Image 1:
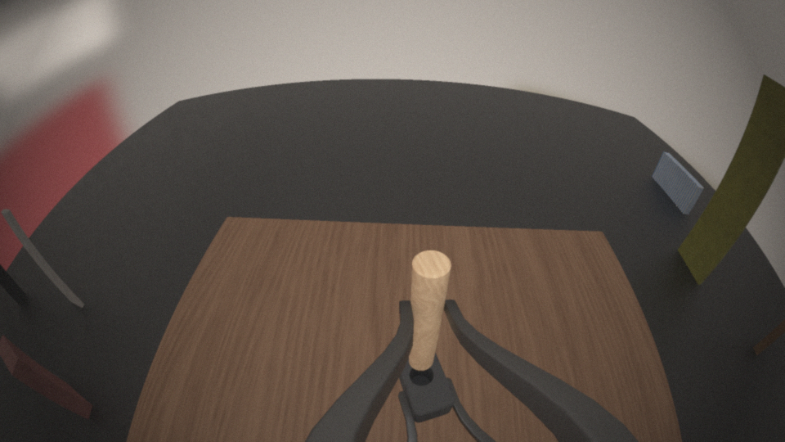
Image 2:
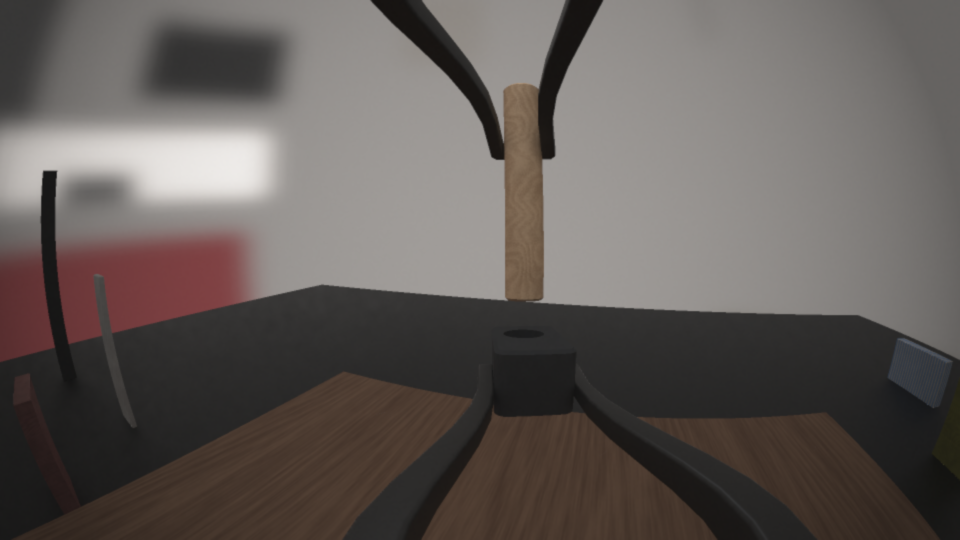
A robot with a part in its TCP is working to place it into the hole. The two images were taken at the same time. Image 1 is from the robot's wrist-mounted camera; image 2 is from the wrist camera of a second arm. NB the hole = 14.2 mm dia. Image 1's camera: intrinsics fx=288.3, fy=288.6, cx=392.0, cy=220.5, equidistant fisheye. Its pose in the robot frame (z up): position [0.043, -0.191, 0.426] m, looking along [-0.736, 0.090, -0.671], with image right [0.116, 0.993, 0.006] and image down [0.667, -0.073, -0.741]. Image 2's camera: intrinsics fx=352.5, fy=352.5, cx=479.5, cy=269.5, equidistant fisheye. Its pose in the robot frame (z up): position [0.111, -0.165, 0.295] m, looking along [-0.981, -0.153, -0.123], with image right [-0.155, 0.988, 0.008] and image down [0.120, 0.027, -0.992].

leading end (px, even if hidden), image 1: [420, 360]
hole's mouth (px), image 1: [421, 375]
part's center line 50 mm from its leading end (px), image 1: [426, 310]
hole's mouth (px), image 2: [523, 333]
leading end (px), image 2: [524, 299]
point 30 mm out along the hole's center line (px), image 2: [524, 246]
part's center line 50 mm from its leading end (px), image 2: [523, 160]
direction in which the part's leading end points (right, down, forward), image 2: [0.00, 1.00, 0.03]
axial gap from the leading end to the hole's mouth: 11.3 mm
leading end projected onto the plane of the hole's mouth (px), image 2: [523, 330]
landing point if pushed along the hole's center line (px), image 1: [419, 368]
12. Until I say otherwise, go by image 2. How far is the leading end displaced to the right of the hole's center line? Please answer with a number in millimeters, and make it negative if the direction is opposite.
0.0
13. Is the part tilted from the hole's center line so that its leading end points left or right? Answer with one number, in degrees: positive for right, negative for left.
0
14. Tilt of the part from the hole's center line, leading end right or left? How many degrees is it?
0°
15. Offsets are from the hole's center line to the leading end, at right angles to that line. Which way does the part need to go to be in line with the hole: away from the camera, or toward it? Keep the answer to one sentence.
It needs to go toward the camera.
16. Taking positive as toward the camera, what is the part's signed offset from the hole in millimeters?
-4.7 mm
